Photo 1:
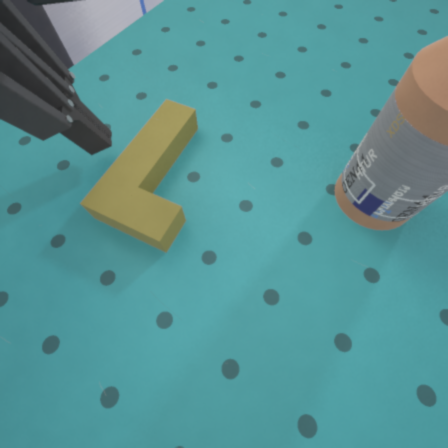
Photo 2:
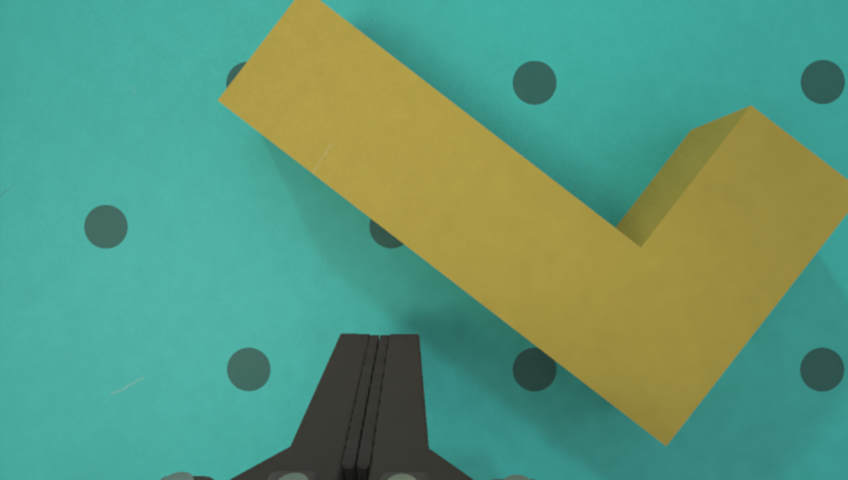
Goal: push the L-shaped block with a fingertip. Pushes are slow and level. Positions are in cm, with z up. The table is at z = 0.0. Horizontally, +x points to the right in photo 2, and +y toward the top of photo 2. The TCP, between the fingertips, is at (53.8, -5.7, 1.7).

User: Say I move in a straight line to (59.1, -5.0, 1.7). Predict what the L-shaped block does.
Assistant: It slides, and turns counterclockwise by about 15° (seen from above).

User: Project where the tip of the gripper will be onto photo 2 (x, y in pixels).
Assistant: (615, 345)
